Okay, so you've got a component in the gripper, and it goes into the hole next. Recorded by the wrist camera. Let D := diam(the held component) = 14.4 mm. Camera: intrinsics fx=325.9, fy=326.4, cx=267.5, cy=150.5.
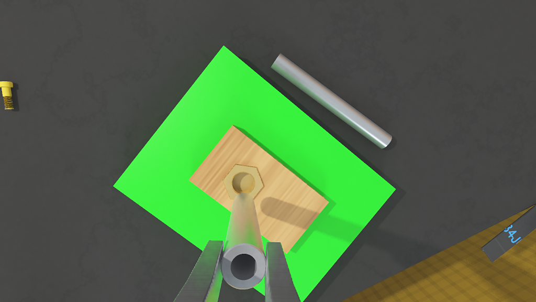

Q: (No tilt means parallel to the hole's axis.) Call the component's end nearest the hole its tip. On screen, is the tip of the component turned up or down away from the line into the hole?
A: down
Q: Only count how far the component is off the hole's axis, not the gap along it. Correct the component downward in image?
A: No
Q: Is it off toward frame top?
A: No
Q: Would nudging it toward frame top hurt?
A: No
